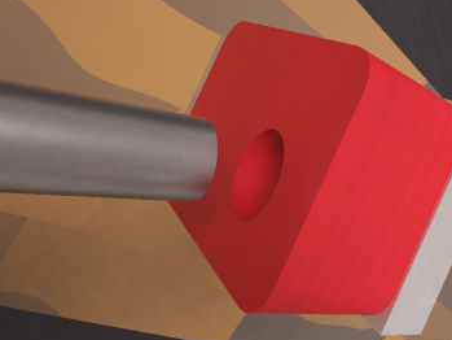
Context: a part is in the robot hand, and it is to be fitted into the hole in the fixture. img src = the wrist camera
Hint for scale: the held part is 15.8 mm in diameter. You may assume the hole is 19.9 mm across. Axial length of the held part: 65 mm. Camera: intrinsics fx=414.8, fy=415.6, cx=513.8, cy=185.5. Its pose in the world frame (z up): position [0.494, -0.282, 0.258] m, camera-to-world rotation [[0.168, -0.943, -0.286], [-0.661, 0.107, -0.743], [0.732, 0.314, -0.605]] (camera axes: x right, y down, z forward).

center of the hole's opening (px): [256, 173]
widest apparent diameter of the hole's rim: 97 px
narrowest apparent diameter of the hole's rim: 42 px
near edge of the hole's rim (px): [278, 179]
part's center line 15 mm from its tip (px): [84, 145]
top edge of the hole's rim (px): [272, 129]
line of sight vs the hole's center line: 68°
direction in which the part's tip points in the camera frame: [0.52, 0.09, 0.85]
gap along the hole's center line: 10.9 mm
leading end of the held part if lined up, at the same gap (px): [196, 157]
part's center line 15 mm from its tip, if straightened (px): [86, 130]

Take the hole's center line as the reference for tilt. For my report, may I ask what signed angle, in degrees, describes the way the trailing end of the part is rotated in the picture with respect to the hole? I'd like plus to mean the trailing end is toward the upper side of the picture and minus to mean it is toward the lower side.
-9°

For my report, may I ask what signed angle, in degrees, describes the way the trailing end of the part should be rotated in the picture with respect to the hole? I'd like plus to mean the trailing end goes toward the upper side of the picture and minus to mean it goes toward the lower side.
+9°

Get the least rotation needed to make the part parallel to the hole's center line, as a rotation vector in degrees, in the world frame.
[-6, 2, -8]

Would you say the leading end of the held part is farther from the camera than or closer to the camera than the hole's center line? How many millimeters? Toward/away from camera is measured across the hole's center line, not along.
0.7 mm closer

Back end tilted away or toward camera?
toward

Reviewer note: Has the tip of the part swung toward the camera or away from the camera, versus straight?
The tip has swung 4° away from the camera.

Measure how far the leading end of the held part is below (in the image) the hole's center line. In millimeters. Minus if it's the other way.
0.4

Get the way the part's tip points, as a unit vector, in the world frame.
[-0.24, -0.96, -0.11]

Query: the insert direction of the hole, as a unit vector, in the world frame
[-0.38, -0.92, 0.00]
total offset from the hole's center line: 0.8 mm
